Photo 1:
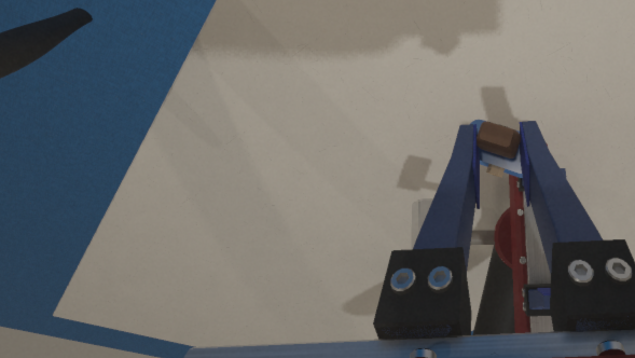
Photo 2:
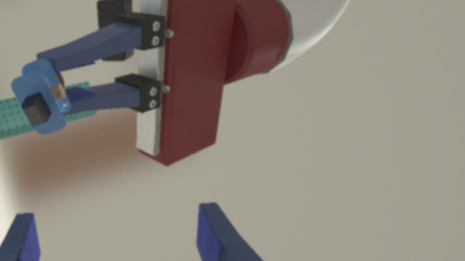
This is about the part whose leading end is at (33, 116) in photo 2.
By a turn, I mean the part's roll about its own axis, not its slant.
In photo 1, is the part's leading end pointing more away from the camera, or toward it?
away

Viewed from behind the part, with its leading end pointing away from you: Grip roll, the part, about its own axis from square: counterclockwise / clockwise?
clockwise

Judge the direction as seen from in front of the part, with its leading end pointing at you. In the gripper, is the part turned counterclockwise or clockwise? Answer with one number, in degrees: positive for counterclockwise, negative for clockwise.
21
